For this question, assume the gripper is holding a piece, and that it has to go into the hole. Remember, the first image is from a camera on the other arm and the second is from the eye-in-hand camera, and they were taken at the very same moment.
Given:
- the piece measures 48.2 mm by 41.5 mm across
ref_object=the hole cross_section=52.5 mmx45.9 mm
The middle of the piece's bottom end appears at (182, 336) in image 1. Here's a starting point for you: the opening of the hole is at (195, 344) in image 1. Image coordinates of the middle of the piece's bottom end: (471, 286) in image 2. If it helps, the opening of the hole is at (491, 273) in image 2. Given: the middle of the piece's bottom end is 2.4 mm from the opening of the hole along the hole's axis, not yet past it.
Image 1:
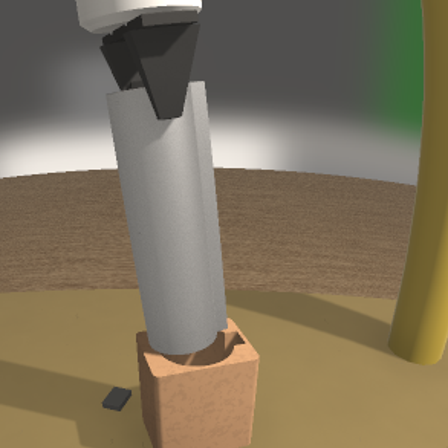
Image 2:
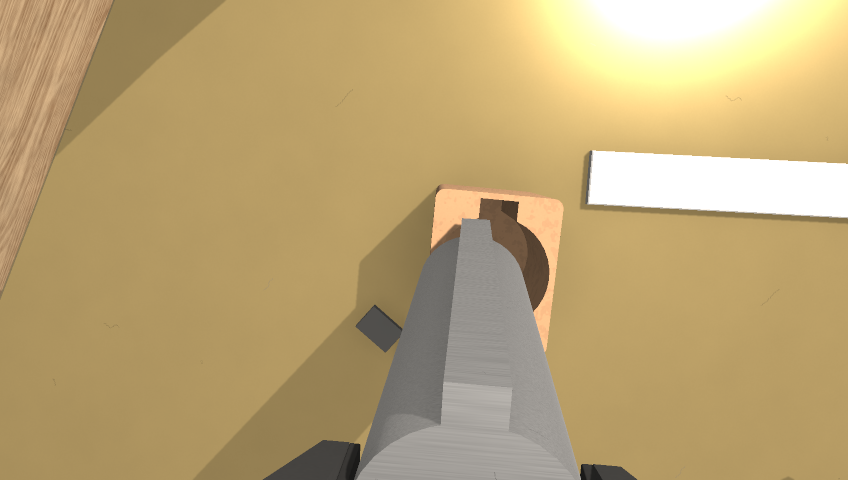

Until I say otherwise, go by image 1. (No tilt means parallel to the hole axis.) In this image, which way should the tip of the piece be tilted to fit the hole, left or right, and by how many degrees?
Left, 6 degrees
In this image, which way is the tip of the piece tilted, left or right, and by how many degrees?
Right, 6 degrees
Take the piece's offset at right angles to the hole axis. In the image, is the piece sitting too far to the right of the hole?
No
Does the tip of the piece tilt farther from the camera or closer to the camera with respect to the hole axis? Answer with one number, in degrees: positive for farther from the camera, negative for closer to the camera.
-1
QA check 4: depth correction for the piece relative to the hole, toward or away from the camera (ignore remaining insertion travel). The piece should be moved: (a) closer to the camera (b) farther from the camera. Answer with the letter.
a
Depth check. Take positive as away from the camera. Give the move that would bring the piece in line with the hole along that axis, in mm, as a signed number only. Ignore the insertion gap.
-5.8
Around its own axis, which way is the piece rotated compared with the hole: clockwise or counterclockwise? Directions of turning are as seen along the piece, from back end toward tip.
Counterclockwise
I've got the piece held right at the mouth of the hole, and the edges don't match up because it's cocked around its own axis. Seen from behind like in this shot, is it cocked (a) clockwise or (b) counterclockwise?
b
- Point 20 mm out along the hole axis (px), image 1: (195, 315)
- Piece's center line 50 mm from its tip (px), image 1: (172, 260)
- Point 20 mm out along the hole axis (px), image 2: (496, 282)
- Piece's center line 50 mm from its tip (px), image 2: (470, 331)
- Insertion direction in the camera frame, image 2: [0.02, -0.12, 0.99]
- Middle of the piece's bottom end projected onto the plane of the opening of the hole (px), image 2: (470, 285)
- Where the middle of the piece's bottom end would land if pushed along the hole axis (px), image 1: (182, 339)
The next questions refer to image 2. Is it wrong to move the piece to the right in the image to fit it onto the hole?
No
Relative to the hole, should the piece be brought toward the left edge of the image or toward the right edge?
It should be brought toward the right edge.
